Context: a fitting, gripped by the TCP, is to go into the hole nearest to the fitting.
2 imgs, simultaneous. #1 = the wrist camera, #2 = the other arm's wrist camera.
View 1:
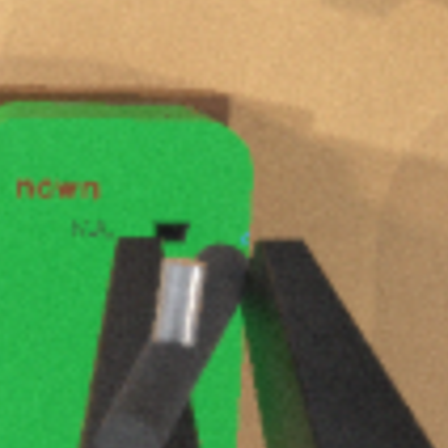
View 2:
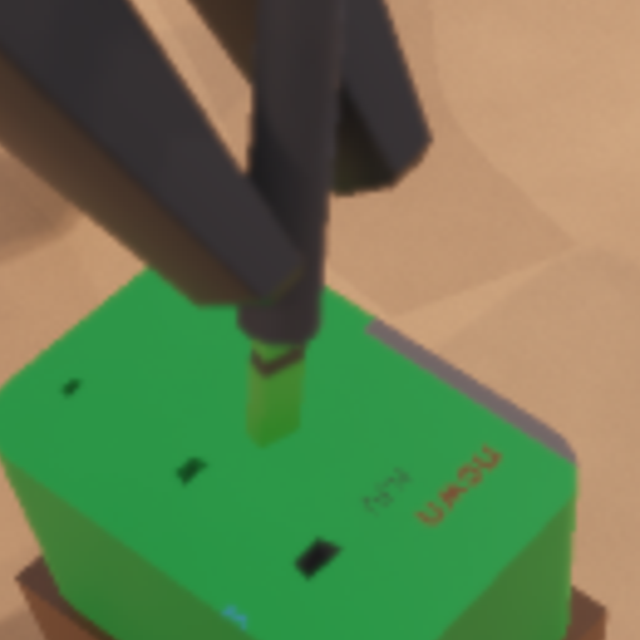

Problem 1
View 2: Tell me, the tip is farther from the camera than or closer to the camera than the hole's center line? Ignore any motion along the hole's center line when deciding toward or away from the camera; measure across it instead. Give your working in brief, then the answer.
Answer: View 2: tip at x=270, y=433, hole at x=315, y=557
View 1: tip at x=230, y=255, hole at x=171, y=232
Let g be the gap along the axis, d the offset away from view 2's camera, and s the offset to the right in view 2
s ≈ -1.8 mm
In view 2 it looks 10.5 mm out along the axis: 0.57 g + 0.82 d + 0.01 s = 10.5
In view 1 it looks 3.9 mm across the axis (right is positive): -0.97 d - 0.23 s = 3.9
Solving: g = 23.6 mm, d = -3.6 mm
So: Closer
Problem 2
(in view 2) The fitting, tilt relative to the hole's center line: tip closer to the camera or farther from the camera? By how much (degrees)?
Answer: 9° closer
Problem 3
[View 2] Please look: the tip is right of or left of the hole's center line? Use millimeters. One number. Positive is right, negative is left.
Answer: -1.8
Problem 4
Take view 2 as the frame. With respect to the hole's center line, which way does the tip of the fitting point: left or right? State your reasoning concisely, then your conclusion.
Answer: Tip at x=270, y=433
30 mm back along its center line: x=295, y=83
If it were straight, that would be at x=207, y=134
The difference has a component of 97.0 px right
At about 15.45 px/mm, that's 97.0 / 15.45 = 6.3 mm
Its back end leans asin(6.3 / 30) = 12° that way, so its tip points left
So: Left
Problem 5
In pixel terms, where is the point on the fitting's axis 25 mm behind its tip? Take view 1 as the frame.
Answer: x=206, y=300
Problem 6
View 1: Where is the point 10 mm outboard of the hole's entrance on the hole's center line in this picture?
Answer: x=181, y=246
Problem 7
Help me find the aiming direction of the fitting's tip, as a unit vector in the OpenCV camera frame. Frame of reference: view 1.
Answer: [0.31, -0.17, 0.94]
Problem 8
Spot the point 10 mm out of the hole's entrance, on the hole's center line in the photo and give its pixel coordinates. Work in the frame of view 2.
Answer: x=304, y=494
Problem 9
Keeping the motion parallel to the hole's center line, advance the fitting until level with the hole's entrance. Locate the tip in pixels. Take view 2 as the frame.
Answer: x=303, y=591
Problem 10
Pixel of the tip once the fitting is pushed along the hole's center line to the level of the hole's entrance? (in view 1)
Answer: x=199, y=220
